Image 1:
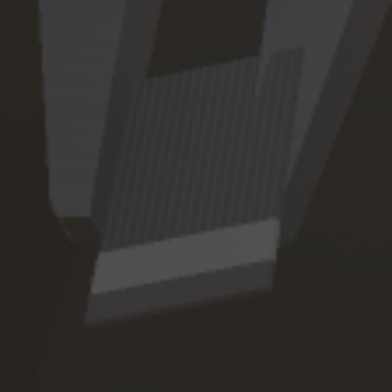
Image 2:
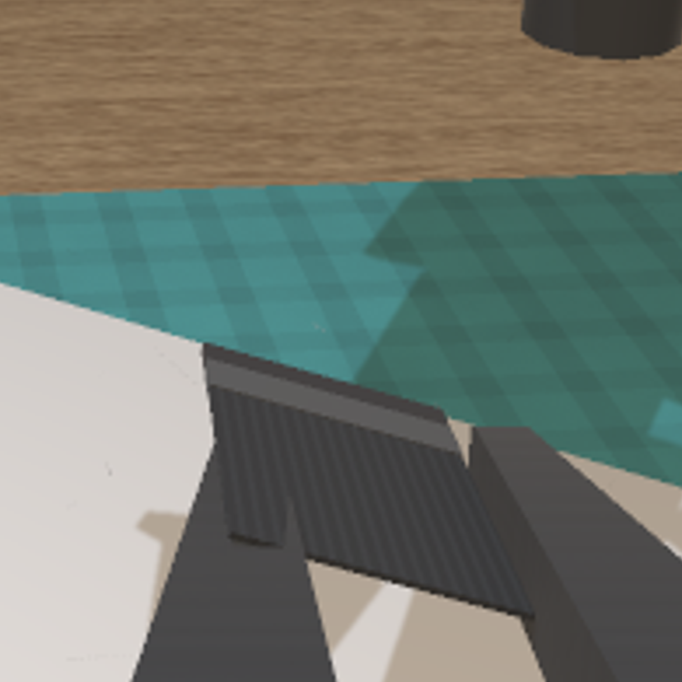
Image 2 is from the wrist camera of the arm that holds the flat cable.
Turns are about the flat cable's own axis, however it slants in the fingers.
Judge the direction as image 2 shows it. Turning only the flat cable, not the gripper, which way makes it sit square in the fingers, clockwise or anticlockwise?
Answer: Anticlockwise
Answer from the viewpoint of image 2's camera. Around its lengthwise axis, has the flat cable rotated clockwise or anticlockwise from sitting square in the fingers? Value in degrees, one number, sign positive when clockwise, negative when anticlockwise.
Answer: 17
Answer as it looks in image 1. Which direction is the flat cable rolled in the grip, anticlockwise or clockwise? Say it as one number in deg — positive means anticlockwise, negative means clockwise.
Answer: 17
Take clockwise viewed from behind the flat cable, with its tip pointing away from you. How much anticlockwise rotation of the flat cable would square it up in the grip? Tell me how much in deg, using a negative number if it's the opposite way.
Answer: 17
